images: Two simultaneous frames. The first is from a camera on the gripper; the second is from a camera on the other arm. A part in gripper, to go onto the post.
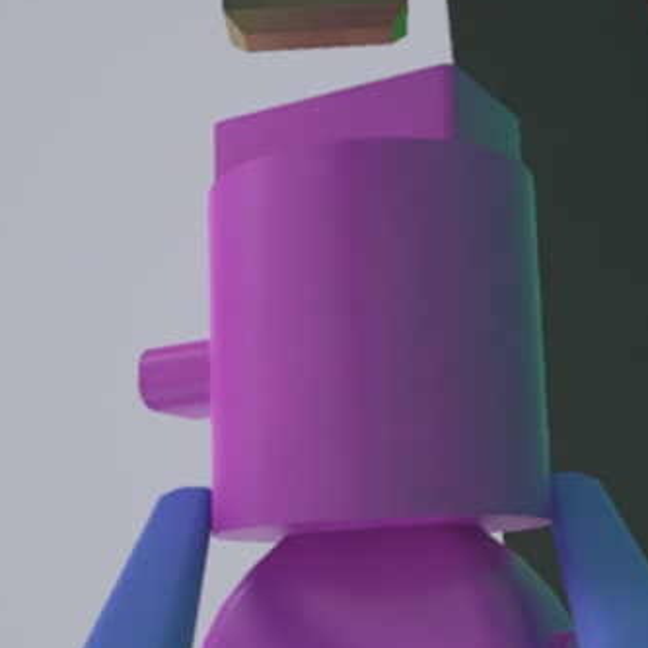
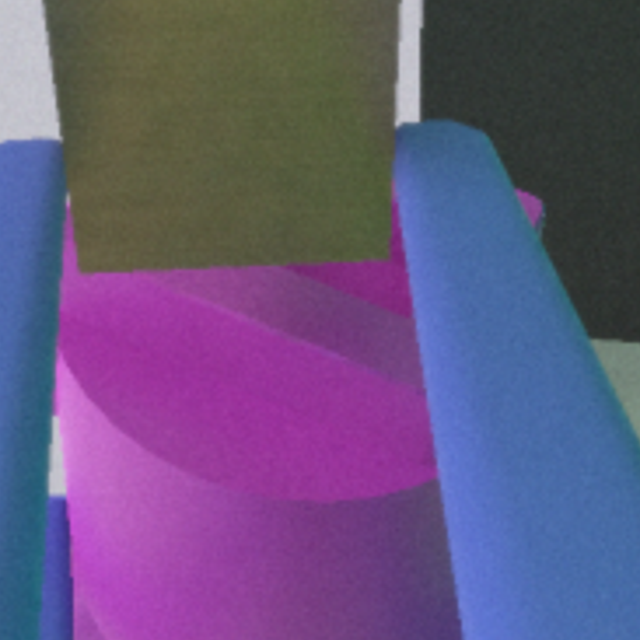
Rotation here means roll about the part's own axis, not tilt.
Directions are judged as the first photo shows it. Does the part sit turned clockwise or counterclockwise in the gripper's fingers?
Counterclockwise

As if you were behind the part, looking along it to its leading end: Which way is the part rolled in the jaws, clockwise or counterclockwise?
Counterclockwise

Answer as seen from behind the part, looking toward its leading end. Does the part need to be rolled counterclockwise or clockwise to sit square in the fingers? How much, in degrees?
Clockwise, 29°
